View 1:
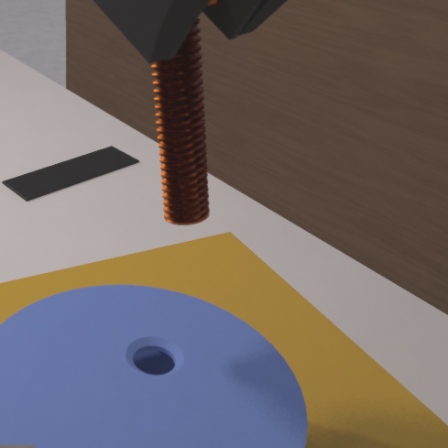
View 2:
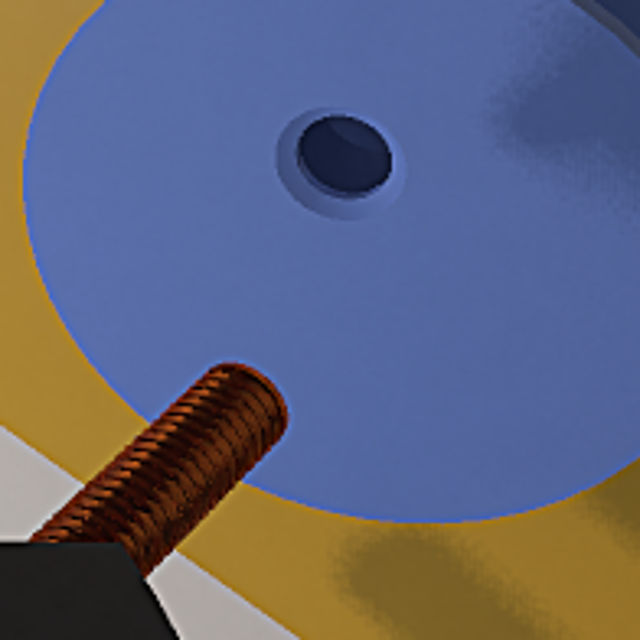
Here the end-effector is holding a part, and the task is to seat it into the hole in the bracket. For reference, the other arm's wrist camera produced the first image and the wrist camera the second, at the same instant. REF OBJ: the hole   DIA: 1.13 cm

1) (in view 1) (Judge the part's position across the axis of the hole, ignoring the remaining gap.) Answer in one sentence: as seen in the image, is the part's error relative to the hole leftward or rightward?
Its error is rightward.
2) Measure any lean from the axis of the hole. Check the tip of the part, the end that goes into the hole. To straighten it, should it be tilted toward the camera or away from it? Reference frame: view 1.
Away from it
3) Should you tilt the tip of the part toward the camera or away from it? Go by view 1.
away
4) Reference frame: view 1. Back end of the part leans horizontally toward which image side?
Left
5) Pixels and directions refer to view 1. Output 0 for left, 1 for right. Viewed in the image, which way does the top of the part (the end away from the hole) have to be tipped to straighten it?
1
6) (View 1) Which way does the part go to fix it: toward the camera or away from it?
Away from the camera, 2 mm.
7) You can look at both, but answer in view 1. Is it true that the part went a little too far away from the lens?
No
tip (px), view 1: (186, 216)
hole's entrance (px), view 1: (154, 355)
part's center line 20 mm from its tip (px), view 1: (181, 127)
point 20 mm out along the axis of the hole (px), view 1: (161, 296)
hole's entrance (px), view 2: (339, 164)
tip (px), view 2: (246, 402)
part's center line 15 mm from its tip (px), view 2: (161, 485)
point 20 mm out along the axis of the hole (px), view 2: (284, 256)
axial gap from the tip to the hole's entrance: 45 mm
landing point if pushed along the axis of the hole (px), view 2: (375, 173)
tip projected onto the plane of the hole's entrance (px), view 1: (167, 363)
